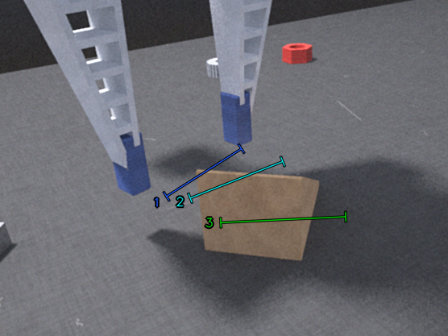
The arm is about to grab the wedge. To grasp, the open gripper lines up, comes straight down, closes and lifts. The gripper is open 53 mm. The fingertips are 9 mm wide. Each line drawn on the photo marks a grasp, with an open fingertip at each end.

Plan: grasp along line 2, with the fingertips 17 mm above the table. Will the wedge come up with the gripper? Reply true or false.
false
